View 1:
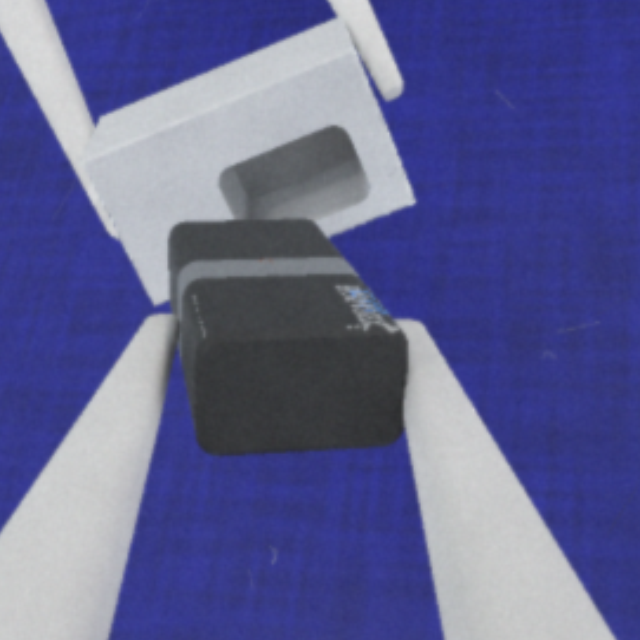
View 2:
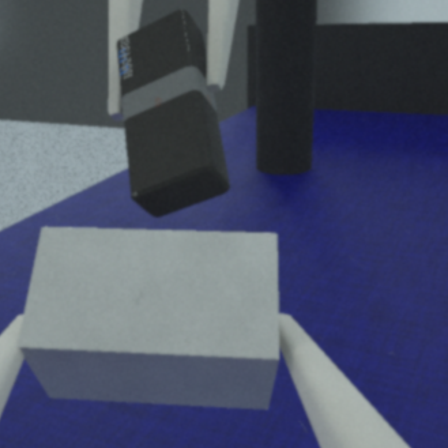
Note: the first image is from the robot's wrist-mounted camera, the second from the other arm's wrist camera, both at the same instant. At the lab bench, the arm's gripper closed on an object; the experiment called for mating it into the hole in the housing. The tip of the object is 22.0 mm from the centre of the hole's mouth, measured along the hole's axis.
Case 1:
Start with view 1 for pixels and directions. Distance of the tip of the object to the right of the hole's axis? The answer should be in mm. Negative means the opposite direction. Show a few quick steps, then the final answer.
Tip at [244, 264], hole at [294, 185]
Gap along the axis ≈ 22.0 mm
Pushed straight in, it lands at [246, 212]
Its miss has a component of 48.9 px left
Scale that way ≈ 6.06 px/mm
Offset = 48.9 / 6.06 = 8.1 mm
Answer: -8.1
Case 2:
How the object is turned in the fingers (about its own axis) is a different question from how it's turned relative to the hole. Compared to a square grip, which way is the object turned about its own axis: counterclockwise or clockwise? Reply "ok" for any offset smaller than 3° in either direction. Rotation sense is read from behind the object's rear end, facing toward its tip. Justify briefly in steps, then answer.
Across its tip, its midline runs from [174, 266] to [313, 262]
Square in the fingers, that would run from [174, 265] to [313, 262]
So it's rolled about 1° counterclockwise
Answer: ok
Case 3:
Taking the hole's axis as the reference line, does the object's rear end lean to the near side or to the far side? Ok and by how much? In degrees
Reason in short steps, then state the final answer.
If it were straight, the object would be seen about 23° from end-on
It's seen about 16° from end-on
Its rear end leans 23 - 16 = 7° to the near side, so its tip points to the far side
Answer: 7° to the near side
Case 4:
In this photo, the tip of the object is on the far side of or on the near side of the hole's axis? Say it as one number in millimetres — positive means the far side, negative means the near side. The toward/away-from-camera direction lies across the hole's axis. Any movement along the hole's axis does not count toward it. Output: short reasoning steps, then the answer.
View 1: tip at [244, 264], hole at [294, 185]
View 2: tip at [181, 195], hole at [134, 270]
Let g be the gap along the axis, d the offset away from view 1's camera, and s the offset to the right in view 1
s ≈ -8.1 mm
In view 1 it looks 10.9 mm out along the axis: 0.32 g + 0.94 d + 0.06 s = 10.9
In view 2 it looks 19.3 mm out along the axis: 0.87 g - 0.42 d - 0.25 s = 19.3
Solving: g = 22.1 mm, d = 4.6 mm
Answer: 4.6
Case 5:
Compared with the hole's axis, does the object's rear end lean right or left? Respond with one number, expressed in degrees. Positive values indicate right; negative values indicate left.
8
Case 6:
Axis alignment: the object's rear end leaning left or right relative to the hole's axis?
right
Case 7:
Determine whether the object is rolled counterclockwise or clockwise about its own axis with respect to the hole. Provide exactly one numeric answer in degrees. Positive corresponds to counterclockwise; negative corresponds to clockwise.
-24
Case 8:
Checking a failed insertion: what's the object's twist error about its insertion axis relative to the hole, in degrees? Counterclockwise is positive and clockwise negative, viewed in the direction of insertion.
-24°
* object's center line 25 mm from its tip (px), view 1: [267, 314]
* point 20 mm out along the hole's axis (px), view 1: [298, 228]
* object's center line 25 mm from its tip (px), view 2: [170, 115]
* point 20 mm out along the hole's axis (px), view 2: [142, 198]
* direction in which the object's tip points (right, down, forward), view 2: [0.10, 0.88, -0.47]
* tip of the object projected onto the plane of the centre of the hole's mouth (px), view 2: [175, 274]
